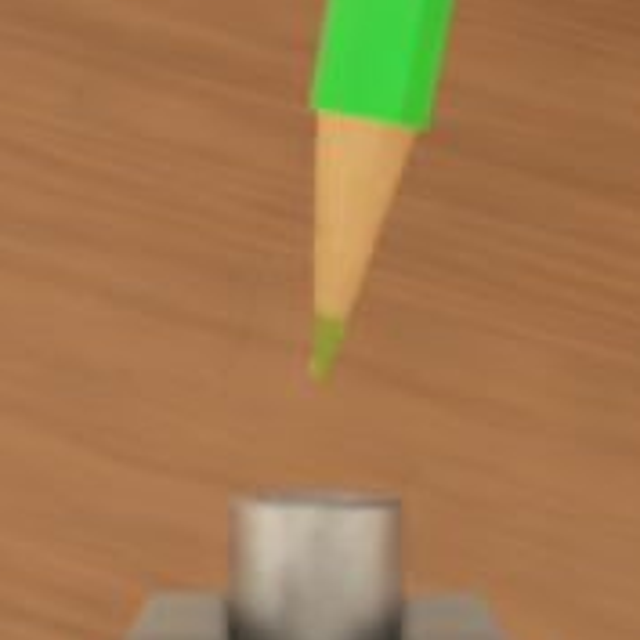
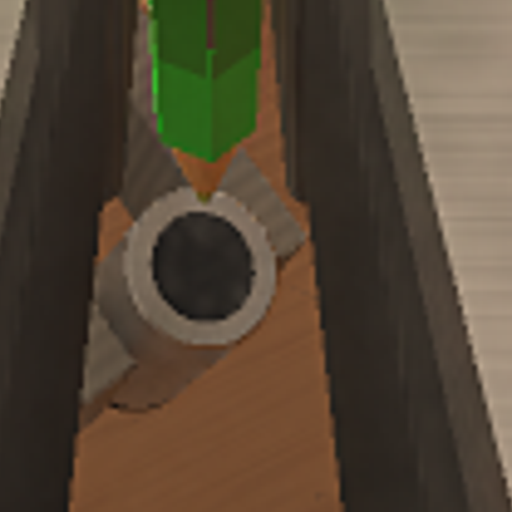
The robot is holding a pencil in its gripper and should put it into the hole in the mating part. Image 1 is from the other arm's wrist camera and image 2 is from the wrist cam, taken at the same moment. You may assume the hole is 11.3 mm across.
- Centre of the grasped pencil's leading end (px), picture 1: (319, 376)
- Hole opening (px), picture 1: (315, 497)
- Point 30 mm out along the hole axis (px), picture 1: (315, 175)
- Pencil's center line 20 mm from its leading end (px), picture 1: (361, 153)
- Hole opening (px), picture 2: (203, 266)
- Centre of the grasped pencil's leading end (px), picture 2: (204, 199)
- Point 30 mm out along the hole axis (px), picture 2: (290, 180)
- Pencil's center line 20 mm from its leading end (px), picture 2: (204, 122)
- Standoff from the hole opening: 11.4 mm
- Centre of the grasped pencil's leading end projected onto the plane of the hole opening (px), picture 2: (175, 231)
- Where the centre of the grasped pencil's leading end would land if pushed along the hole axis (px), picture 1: (319, 501)
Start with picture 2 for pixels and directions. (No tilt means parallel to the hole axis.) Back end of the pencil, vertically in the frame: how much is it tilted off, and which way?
3°, up
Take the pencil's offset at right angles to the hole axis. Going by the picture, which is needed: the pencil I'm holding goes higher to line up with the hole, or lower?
lower
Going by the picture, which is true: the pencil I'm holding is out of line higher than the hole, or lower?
higher
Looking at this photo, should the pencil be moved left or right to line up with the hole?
It should be moved right.
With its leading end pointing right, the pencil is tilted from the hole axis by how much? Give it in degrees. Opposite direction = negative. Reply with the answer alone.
+16
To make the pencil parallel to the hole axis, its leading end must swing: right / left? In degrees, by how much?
16° left
